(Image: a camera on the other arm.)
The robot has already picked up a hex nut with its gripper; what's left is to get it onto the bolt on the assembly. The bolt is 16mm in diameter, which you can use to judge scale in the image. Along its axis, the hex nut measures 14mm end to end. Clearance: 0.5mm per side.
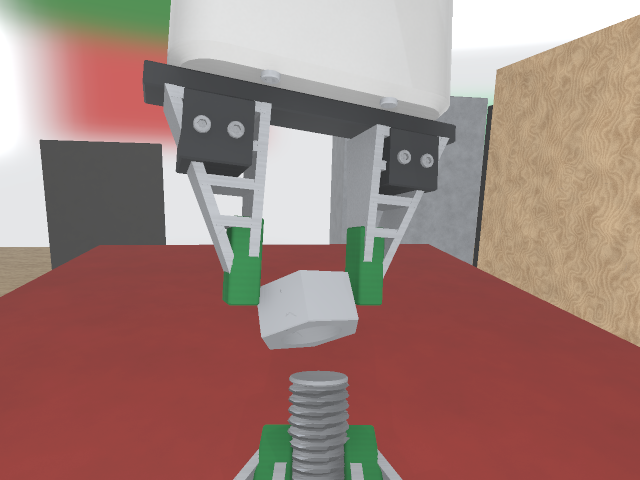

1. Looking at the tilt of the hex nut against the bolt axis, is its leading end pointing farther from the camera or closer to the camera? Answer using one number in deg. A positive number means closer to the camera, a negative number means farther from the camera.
19
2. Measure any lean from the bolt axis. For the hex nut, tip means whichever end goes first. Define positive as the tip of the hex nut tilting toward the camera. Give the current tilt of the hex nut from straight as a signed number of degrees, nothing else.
19
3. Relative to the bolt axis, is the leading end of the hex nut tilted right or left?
Right
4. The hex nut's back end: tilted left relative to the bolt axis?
Yes
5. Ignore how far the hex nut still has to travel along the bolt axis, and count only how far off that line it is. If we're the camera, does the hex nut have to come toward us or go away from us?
toward us
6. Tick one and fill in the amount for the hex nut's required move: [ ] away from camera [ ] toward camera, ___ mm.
Toward camera, 4.2 mm
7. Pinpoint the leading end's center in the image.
(311, 335)
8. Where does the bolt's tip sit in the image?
(318, 375)
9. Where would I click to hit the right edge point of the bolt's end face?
(346, 375)
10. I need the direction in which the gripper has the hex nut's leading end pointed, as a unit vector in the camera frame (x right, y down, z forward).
[0.18, 0.87, -0.45]
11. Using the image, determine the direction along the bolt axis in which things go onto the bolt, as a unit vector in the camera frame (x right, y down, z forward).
[-0.01, 0.99, -0.15]
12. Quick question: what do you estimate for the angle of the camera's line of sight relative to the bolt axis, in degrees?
80
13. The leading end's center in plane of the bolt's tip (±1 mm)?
No
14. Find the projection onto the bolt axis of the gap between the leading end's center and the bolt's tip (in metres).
0.0099
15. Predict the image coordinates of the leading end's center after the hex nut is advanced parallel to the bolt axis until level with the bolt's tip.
(311, 372)
